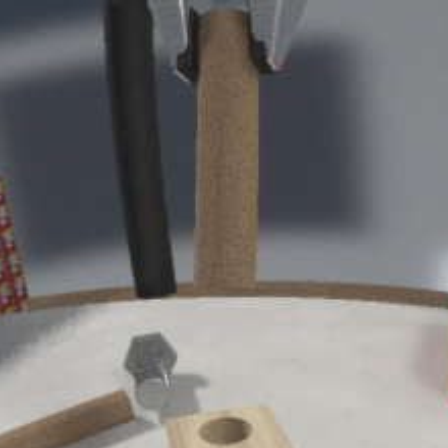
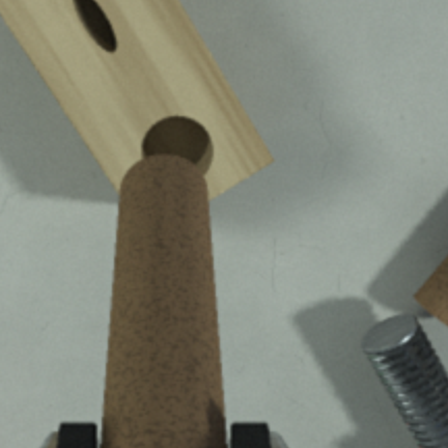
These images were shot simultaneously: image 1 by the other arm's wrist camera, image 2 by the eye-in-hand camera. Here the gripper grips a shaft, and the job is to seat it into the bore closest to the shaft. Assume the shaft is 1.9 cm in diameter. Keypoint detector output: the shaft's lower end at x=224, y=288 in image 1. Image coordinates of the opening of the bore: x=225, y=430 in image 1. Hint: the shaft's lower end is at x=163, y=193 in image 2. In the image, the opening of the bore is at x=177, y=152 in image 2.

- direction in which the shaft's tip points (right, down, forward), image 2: [0.00, -0.59, 0.81]
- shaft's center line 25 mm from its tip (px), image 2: x=163, y=259
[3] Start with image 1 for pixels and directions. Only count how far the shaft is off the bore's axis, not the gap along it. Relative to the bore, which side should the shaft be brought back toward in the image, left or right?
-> Left
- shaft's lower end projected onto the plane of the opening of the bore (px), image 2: x=160, y=150
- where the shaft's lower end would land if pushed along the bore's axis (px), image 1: x=236, y=432
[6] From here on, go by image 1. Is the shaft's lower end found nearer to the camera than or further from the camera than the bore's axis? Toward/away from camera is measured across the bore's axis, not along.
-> nearer
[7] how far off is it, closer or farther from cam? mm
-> closer, 2 mm
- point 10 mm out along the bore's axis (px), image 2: x=178, y=159
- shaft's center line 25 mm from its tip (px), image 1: x=226, y=211
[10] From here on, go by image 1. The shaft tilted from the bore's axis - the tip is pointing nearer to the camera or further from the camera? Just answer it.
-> nearer
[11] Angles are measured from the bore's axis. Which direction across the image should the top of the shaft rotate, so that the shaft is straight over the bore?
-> Left
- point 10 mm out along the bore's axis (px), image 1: x=223, y=405
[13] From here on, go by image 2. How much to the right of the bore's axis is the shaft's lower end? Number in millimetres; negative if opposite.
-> -4
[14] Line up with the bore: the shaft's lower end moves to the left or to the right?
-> right
